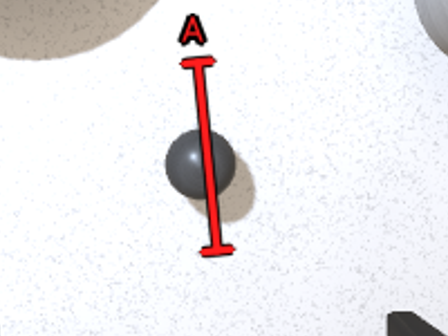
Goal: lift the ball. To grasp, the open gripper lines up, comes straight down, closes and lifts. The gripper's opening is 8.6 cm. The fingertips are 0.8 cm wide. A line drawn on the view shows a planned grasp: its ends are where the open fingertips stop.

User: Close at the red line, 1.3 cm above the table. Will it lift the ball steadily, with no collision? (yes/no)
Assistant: yes
